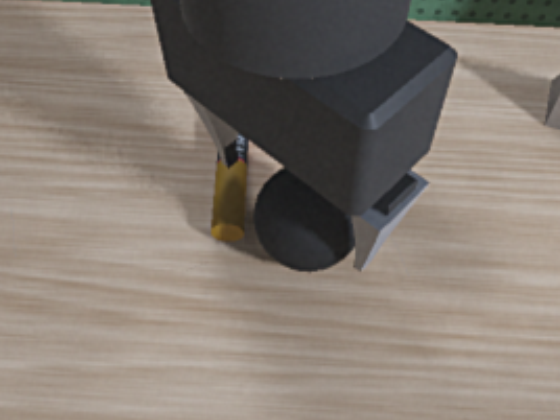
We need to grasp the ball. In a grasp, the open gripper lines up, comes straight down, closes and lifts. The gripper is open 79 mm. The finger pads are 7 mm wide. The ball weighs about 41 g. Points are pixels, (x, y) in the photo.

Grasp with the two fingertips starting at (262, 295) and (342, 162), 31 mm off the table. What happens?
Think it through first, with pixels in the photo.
Way in: clear.
The fingers overlap it by 19 mm from their tips.
Width at the pads: 47 mm
Once gripped, the pads press on it about 10° from head-on.
Weight: about 41 g
Center of mass: (308, 216), 2 mm horizontally from the middle of where it's gripped
The pads can hold that.
Answer: It's held firmly, and lifts cleanly.
